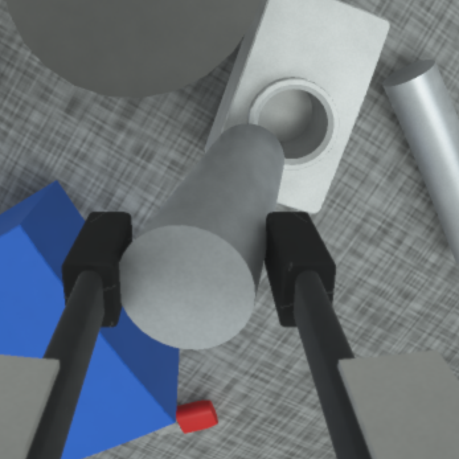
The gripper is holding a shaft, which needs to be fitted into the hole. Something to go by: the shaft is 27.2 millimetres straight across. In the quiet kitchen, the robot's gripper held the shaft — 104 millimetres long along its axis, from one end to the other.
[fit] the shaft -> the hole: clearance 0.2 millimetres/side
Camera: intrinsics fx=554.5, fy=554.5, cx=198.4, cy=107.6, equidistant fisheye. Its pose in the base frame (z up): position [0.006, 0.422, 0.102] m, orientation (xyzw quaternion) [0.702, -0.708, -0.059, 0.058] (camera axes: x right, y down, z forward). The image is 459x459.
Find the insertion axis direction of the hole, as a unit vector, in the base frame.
[0.00, 0.00, -1.00]
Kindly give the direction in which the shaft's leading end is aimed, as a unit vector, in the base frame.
[-0.01, -0.20, -0.98]
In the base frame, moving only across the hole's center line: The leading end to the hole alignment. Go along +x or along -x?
+x
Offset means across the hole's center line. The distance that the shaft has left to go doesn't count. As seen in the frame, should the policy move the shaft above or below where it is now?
Above
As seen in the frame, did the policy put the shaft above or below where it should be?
Below
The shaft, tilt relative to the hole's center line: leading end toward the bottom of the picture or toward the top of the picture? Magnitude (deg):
down, 0.6°
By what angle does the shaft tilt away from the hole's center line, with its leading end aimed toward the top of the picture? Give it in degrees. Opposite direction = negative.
-0.6
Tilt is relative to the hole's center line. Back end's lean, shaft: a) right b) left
b
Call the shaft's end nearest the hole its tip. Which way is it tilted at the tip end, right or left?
right
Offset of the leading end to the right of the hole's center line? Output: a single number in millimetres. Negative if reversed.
-19
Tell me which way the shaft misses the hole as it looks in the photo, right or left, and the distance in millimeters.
Left, 19 millimeters
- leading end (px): (247, 159)
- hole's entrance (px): (294, 125)
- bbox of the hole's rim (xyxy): [258, 89, 329, 160]
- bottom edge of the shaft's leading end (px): (246, 195)
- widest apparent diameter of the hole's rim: 72 px
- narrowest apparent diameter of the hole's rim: 69 px
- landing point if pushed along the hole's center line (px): (245, 153)
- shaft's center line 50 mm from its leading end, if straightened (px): (262, 205)
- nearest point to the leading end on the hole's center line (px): (298, 130)
